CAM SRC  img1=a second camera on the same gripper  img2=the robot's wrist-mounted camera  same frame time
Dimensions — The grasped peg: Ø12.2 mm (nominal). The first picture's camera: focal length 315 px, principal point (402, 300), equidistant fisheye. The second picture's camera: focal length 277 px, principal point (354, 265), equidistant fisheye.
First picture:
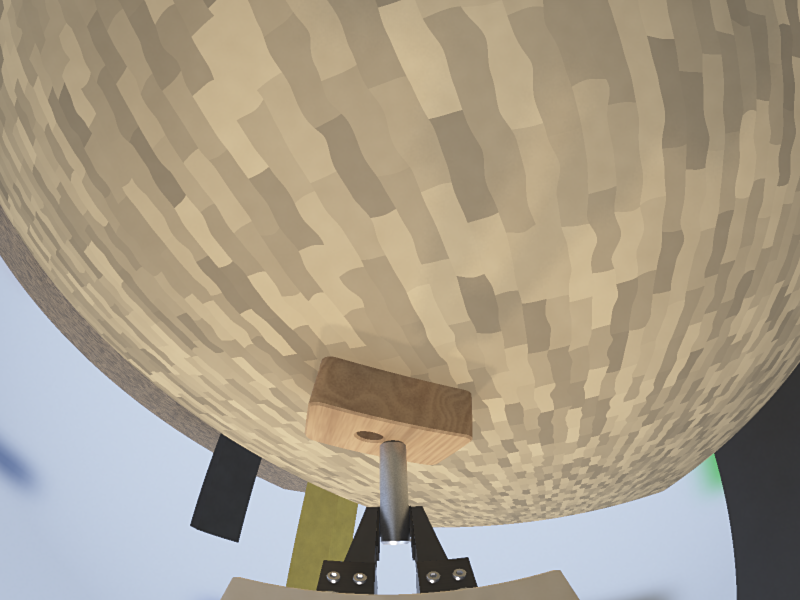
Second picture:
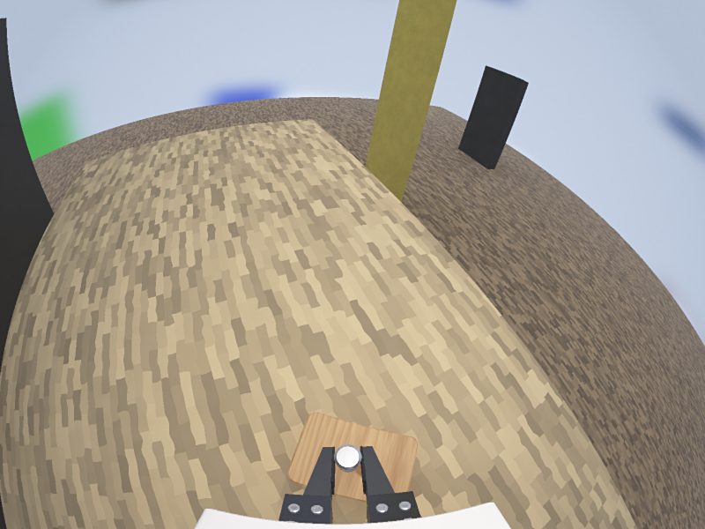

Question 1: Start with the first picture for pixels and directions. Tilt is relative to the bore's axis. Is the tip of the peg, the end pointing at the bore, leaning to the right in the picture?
No

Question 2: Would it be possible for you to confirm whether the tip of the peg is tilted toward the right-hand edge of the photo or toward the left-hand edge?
It is tilted toward the left-hand edge.

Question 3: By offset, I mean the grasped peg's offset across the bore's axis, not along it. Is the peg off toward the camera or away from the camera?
away from the camera

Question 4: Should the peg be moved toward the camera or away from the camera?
toward the camera

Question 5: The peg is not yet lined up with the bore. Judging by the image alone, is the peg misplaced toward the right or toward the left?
Toward the right

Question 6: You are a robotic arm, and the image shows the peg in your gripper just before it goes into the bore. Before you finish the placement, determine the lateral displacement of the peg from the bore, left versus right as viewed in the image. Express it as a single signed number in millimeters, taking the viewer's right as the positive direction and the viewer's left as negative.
+10.9 mm

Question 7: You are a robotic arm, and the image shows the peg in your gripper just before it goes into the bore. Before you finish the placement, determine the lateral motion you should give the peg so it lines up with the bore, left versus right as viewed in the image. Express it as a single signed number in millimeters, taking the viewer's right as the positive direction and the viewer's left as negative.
-10.9 mm
